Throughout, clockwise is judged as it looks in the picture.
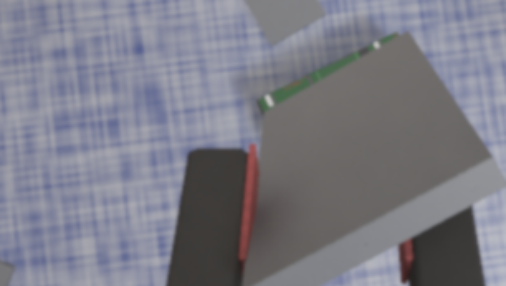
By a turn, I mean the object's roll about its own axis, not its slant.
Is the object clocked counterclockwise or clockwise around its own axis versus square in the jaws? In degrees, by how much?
Counterclockwise, 30.2°
